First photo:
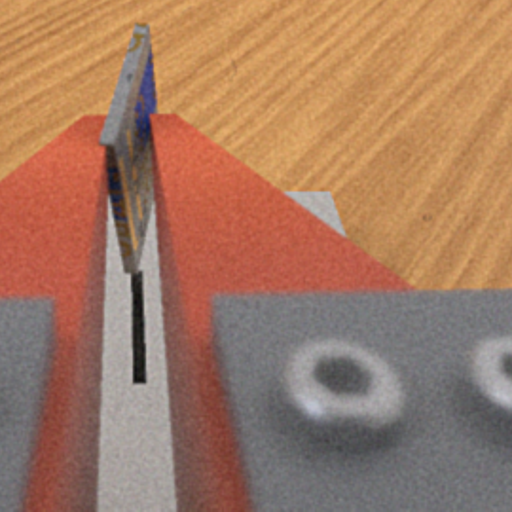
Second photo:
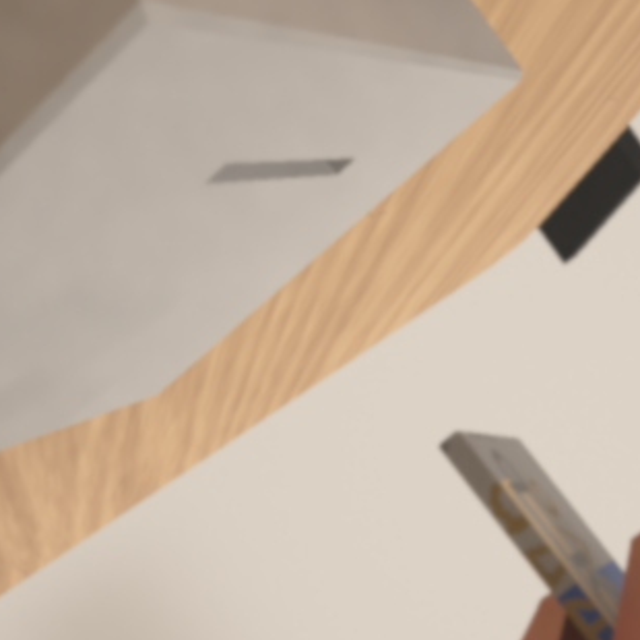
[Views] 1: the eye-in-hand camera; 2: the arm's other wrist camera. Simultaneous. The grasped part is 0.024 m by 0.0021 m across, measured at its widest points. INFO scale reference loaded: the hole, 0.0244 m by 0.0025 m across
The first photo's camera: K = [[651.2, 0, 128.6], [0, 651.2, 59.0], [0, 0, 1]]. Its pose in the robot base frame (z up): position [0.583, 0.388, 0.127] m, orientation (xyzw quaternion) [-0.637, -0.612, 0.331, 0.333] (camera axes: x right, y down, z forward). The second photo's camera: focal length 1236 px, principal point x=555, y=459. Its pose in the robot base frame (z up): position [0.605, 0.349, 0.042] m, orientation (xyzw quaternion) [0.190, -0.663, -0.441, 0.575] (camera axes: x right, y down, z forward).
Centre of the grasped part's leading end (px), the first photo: x=145, y=211
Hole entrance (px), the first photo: x=138, y=322
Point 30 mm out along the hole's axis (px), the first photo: x=137, y=214
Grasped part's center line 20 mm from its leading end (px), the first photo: x=134, y=134
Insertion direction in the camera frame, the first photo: [0.01, 0.83, 0.56]
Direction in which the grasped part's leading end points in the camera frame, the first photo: [0.10, 0.74, 0.67]
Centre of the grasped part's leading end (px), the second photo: x=481, y=440
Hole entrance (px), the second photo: x=287, y=169
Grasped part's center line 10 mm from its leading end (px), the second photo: x=551, y=529
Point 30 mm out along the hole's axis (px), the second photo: x=498, y=454
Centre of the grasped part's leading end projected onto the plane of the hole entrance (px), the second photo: x=288, y=179
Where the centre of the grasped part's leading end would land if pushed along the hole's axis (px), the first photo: x=145, y=312
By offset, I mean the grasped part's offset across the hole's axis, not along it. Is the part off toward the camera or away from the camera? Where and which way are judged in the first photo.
away from the camera
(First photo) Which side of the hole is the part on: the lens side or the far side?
the far side
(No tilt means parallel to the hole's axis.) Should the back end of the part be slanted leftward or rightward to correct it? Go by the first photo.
It should be slanted rightward.
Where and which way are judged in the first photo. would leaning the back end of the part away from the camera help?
yes
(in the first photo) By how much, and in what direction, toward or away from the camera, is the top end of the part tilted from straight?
8.0° toward the camera
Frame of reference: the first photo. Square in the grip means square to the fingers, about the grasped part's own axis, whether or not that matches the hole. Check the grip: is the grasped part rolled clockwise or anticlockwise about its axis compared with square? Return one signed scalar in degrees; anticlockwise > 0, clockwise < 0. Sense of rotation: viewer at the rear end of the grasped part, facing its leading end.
-12.6
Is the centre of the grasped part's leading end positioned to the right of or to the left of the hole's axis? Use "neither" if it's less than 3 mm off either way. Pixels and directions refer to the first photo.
neither
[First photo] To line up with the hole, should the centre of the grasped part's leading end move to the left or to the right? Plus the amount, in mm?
1.4 mm left
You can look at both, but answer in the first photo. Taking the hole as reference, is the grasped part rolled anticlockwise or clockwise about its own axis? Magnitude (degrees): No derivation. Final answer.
12.9 degrees clockwise
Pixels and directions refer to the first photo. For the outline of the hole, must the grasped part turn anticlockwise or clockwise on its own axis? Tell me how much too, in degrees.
12.9 degrees anticlockwise
